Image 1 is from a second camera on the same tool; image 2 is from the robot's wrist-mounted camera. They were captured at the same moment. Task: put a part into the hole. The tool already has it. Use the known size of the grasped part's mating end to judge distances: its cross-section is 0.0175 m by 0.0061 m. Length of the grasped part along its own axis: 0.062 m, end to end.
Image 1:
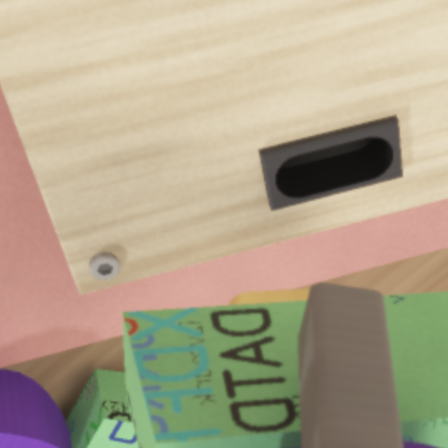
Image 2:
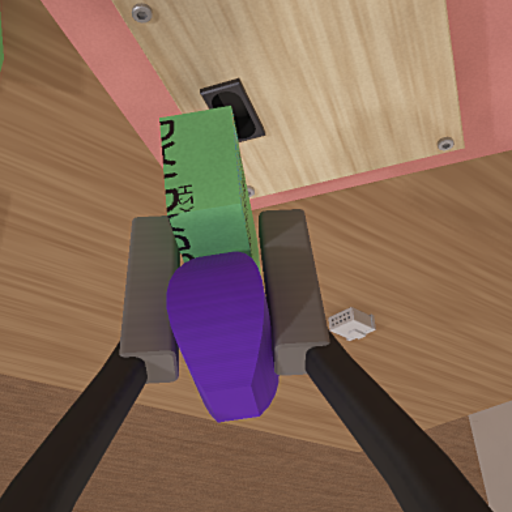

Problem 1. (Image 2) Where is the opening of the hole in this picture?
(234, 116)
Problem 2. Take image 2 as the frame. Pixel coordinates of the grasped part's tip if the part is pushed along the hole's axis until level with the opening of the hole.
(211, 79)
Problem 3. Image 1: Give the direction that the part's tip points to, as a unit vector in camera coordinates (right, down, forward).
[-0.23, -0.64, 0.74]
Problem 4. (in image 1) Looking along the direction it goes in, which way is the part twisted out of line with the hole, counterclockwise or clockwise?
It's twisted 12.3° clockwise out of line.
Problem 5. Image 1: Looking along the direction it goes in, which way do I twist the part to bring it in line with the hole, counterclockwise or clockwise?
Twist it 12.3° counterclockwise.
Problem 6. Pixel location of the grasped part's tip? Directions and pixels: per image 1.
(284, 305)
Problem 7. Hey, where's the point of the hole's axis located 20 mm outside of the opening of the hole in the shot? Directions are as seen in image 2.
(235, 171)
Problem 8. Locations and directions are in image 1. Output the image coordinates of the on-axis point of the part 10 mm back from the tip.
(297, 349)
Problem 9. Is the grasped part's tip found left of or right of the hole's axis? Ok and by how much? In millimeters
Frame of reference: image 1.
Left, 15.2 mm
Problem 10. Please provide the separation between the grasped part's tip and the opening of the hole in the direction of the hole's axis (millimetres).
27.3 mm
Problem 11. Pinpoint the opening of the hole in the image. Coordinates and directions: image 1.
(334, 167)
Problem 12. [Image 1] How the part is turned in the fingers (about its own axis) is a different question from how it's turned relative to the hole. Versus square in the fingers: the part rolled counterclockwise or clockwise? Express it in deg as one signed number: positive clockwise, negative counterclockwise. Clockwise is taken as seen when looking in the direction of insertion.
-7.4
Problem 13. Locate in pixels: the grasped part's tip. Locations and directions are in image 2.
(211, 158)
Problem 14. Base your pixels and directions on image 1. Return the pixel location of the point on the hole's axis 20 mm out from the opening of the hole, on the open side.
(370, 243)
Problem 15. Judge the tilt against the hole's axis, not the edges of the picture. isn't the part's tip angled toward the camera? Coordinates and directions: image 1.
no
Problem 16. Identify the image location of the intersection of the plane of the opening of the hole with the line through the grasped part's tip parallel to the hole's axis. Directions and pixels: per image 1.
(244, 195)
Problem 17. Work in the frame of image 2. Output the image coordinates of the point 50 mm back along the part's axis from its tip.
(228, 345)
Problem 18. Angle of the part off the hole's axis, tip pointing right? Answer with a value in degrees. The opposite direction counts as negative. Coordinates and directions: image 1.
1.7
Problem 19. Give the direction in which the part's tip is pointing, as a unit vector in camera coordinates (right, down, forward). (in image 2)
[-0.09, -0.76, 0.64]
